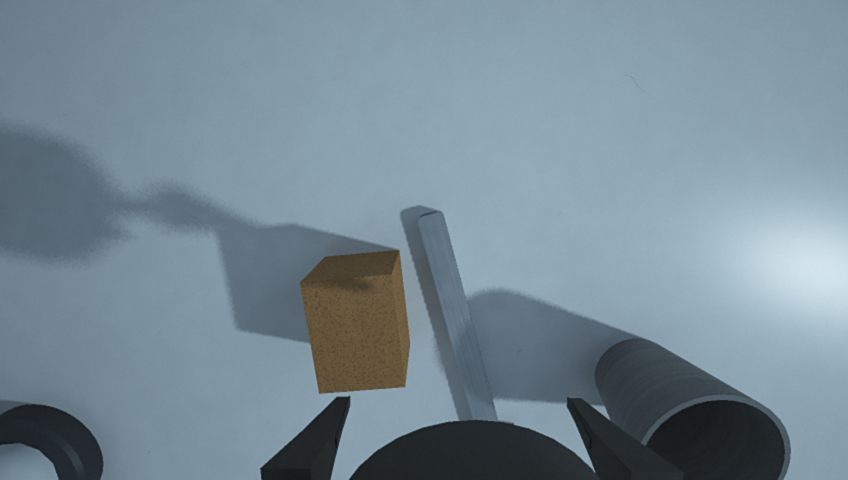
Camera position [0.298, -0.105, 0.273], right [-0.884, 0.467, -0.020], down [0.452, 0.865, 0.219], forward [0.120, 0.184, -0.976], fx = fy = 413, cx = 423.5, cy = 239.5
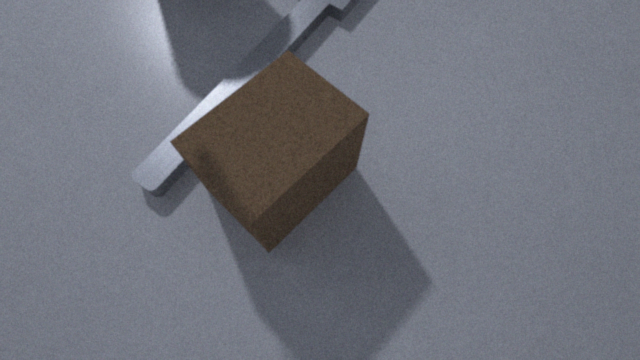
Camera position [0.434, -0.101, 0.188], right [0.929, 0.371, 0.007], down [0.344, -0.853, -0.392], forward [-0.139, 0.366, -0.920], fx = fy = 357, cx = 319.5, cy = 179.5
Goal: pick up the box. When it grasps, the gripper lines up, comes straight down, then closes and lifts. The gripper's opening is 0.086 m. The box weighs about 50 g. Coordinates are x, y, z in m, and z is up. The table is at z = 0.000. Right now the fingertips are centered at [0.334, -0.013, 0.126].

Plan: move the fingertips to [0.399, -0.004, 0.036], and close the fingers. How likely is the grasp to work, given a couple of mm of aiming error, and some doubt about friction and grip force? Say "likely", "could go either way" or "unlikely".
likely

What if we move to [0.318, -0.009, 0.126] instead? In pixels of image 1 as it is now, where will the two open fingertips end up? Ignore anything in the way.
[389, 392] and [607, 393]

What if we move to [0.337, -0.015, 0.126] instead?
[340, 398] and [556, 400]

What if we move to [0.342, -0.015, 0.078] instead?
[354, 347] and [521, 347]

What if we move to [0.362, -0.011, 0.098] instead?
[313, 393] and [494, 394]
